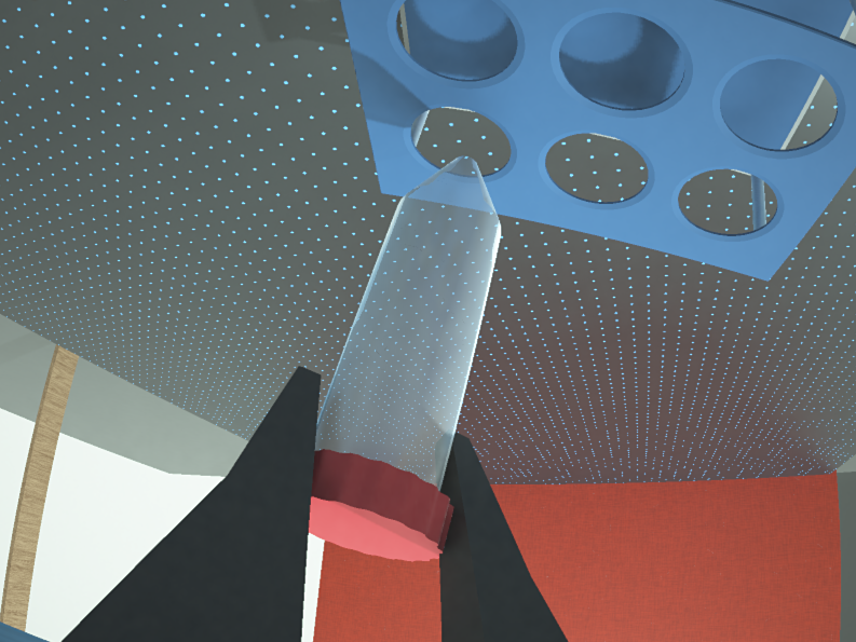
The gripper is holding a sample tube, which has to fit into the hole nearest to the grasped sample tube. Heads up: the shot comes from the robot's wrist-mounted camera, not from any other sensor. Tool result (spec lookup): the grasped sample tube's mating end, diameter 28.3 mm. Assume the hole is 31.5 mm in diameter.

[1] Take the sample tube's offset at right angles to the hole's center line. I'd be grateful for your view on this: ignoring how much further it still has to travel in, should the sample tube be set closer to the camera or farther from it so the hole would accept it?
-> farther
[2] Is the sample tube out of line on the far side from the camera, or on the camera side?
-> On the camera side, 3 mm.
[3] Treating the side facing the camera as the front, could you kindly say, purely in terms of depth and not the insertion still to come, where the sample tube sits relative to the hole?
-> In front of it
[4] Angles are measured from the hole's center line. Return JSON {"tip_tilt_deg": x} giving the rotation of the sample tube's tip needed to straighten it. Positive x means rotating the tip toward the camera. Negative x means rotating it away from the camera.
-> {"tip_tilt_deg": 10.2}
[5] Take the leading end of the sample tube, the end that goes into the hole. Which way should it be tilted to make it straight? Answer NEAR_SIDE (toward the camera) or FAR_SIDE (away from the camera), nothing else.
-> NEAR_SIDE
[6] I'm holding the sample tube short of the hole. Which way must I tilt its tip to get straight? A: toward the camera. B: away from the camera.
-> A
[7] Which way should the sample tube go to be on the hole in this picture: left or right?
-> left
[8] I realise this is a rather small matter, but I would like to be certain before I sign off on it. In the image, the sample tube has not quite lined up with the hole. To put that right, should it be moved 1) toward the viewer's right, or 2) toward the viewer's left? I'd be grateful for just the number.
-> 2
